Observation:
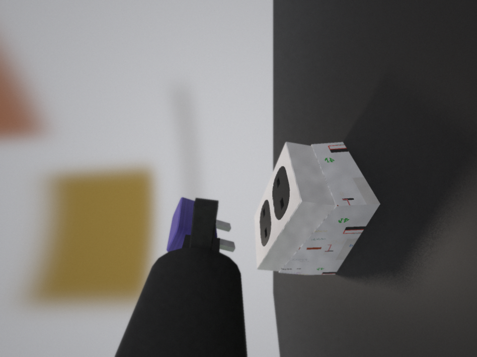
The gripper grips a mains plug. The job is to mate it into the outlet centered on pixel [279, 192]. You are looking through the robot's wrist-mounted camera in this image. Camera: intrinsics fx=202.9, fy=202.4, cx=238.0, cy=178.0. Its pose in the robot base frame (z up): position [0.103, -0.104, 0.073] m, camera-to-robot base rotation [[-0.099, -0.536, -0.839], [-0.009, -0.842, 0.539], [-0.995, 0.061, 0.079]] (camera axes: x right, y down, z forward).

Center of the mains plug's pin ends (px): (231, 236)
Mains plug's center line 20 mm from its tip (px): (208, 230)
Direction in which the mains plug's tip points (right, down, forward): [0.88, 0.33, 0.34]
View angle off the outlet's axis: 71.2°
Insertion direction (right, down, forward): [0.98, 0.14, 0.12]
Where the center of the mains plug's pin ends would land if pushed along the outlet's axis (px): (271, 240)
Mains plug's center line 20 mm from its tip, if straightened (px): (206, 234)
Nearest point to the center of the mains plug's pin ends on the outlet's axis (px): (239, 186)

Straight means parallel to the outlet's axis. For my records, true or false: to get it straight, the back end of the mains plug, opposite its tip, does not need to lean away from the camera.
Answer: False

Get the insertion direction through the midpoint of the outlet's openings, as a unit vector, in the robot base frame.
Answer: [-0.27, -0.06, -0.96]

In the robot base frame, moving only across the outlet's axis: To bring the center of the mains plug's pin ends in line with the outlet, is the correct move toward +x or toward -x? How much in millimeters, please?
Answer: +x, 23.9 mm

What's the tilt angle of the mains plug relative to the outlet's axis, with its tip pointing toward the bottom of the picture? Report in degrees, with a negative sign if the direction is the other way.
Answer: 9.8

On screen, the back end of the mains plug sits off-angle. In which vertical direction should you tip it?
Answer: Down

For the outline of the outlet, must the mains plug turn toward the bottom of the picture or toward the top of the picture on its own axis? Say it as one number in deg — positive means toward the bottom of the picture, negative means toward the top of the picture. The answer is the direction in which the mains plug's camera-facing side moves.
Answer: 21.2

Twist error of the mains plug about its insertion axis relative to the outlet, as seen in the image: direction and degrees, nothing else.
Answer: counterclockwise 21.2°

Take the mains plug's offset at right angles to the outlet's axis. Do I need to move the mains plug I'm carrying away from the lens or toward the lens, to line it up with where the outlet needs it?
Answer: I need to move it toward the lens.

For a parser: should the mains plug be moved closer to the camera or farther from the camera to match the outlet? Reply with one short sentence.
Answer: It should be moved closer to the camera.

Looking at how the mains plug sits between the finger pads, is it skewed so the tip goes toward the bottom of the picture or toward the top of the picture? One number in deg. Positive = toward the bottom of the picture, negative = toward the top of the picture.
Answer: 16.5
